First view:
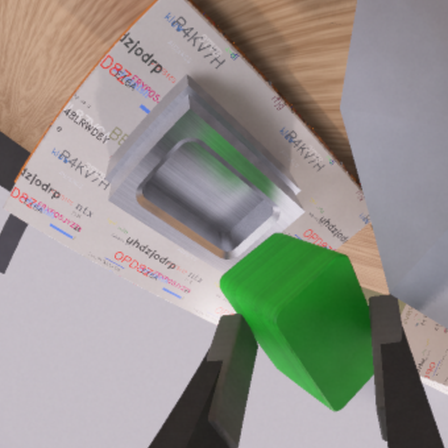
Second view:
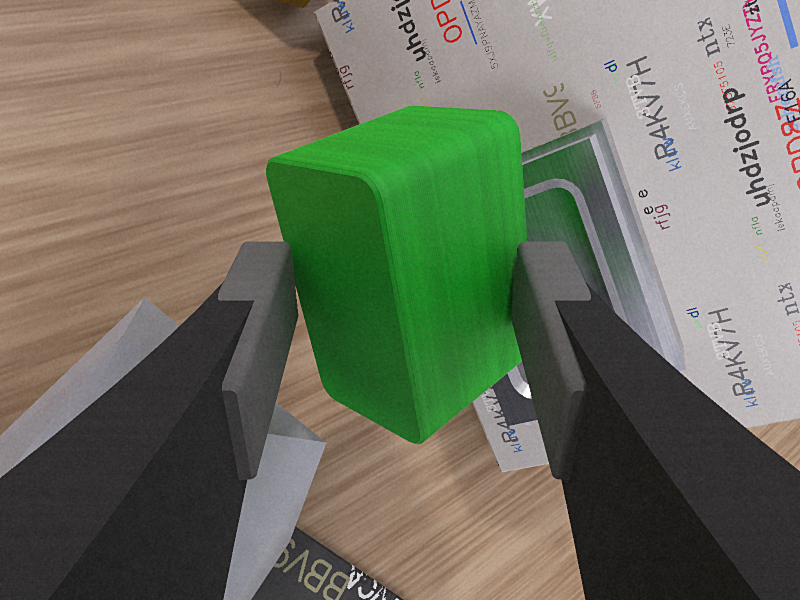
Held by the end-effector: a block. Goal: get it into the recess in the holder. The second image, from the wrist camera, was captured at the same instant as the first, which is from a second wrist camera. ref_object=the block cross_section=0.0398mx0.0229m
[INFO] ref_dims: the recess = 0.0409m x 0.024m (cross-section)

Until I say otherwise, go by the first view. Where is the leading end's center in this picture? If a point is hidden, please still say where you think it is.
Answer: x=279, y=306
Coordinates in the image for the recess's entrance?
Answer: x=211, y=204
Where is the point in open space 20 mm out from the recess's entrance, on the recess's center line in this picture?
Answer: x=219, y=243
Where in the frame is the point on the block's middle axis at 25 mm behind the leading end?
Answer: x=337, y=339
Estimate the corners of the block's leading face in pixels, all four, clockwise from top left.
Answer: x=216, y=281, x=279, y=229, x=328, y=325, x=280, y=371
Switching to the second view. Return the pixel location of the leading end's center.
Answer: x=469, y=234
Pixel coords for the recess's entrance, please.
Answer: x=544, y=295
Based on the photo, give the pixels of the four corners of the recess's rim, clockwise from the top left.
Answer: x=458, y=223, x=567, y=183, x=633, y=369, x=525, y=394
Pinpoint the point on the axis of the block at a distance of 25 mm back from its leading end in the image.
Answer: x=352, y=303
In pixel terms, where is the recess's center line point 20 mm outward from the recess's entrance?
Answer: x=528, y=327
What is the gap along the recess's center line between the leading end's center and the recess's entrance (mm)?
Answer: 33 mm
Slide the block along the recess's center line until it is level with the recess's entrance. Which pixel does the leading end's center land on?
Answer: x=510, y=201
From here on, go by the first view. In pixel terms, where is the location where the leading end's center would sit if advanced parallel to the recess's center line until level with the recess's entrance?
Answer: x=254, y=237
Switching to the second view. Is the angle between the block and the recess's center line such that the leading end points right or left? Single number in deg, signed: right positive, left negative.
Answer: 25
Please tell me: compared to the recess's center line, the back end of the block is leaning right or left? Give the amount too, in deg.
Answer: left, 25°
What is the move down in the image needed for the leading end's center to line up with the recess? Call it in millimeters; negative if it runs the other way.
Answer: 19
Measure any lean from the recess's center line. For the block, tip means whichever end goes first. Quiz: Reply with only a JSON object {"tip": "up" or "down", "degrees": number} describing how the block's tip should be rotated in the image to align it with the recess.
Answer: {"tip": "down", "degrees": 14}
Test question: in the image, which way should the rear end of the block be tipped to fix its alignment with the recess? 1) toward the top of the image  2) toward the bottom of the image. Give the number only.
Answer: 1
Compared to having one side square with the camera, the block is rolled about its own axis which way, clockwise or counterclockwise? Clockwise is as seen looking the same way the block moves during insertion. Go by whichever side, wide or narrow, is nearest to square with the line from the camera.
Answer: clockwise
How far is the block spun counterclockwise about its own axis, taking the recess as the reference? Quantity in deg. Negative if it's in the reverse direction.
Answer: -22
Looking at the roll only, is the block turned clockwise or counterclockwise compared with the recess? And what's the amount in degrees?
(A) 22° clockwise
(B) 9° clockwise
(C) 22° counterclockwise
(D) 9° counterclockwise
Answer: A
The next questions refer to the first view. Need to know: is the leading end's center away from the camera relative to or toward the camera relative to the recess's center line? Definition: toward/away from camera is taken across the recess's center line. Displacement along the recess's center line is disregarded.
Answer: away
